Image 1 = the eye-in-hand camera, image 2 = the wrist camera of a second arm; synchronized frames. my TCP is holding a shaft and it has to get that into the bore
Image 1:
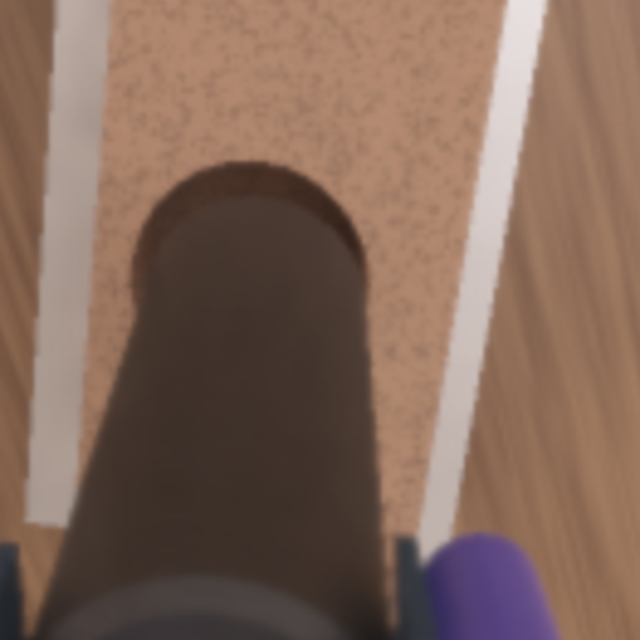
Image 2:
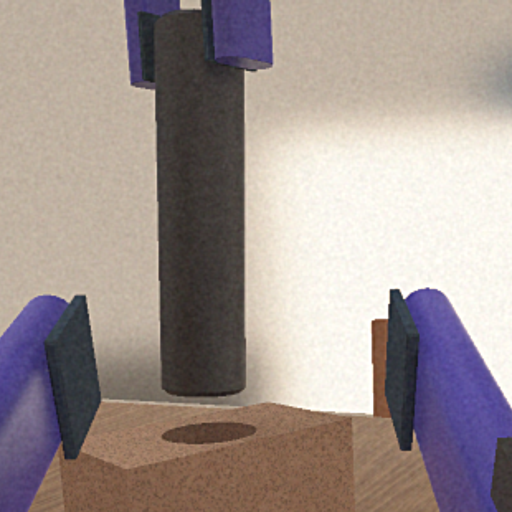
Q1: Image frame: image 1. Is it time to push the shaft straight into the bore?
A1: No. Tilt the shaft's back end 3.2° toward the top of the picture, pivoting on its tip. Then slide it straight in.

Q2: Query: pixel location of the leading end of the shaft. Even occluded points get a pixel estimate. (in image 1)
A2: x=256, y=306

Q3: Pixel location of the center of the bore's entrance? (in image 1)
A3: x=250, y=285

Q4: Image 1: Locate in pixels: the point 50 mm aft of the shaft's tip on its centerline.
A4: x=242, y=426

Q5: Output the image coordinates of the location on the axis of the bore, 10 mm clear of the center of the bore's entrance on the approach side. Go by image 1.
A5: x=249, y=300

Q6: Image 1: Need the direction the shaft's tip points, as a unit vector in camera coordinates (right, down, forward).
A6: [-0.03, -0.51, 0.86]

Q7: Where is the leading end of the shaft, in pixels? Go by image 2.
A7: x=203, y=391

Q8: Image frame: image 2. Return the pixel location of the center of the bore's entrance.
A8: x=209, y=432

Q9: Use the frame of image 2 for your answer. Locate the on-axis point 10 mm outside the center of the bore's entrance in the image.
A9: x=207, y=406

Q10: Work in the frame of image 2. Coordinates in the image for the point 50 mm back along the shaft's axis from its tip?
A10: x=202, y=254

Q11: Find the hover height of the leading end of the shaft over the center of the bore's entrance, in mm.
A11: 15 mm

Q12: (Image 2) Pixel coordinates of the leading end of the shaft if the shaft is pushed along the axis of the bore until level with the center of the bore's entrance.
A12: x=206, y=432

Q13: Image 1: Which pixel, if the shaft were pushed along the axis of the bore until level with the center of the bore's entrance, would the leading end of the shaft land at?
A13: x=258, y=283
